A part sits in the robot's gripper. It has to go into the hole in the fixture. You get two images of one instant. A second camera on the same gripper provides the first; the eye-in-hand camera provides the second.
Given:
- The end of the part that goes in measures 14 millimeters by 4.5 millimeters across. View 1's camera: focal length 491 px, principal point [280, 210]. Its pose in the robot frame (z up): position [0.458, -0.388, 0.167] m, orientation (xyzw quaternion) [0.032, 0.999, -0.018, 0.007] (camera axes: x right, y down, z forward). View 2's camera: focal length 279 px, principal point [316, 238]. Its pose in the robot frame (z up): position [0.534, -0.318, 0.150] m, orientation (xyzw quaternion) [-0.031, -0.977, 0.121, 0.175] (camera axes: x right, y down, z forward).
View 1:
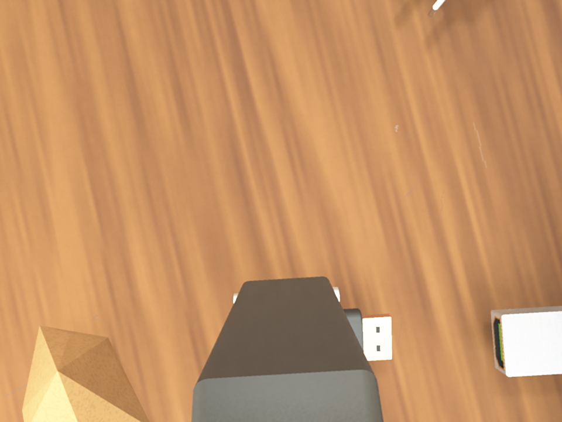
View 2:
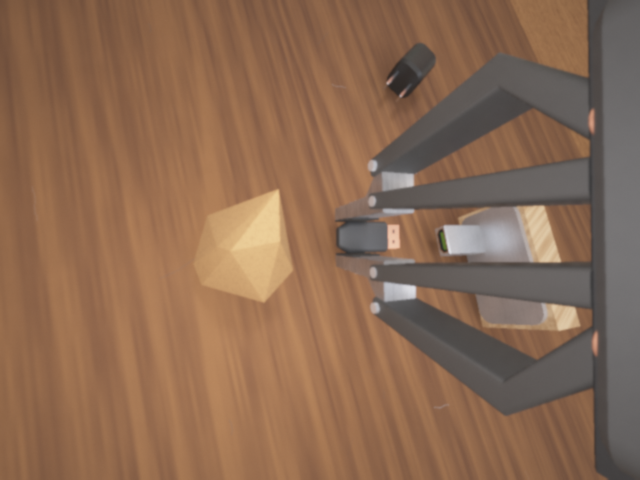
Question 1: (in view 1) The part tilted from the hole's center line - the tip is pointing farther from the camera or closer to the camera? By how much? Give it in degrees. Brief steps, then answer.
If it were straight, the part would be seen about 79° from end-on
It's seen about 79° from end-on
Its back end leans 79 - 79 = 0°
So: 0 deg
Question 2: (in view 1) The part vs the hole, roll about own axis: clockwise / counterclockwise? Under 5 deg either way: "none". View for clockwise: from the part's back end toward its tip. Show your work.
Across its tip, its midline runs from [390, 314] to [390, 355]
Matched to the hole, that would run from [388, 312] to [392, 357]
So it's rolled about 14° clockwise
So: Clockwise
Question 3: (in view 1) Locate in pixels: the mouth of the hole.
[498, 342]
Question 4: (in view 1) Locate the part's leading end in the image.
[390, 334]
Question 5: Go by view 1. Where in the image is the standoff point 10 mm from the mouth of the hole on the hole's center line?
[465, 344]
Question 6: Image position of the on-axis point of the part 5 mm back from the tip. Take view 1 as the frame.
[374, 335]
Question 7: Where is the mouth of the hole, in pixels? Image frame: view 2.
[442, 241]
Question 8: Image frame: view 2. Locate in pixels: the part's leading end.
[397, 236]
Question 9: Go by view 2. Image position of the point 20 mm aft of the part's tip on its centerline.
[368, 237]
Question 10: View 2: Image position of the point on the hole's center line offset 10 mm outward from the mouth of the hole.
[429, 241]
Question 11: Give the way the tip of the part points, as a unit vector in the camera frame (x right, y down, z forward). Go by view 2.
[0.94, -0.02, 0.35]
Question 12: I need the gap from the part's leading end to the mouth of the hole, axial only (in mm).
32.6
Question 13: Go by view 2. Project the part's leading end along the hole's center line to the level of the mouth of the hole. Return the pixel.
[439, 235]
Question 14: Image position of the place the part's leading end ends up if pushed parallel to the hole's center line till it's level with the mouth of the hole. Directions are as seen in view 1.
[495, 328]
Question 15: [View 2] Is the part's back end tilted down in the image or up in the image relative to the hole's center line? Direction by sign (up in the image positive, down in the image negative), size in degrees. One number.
0
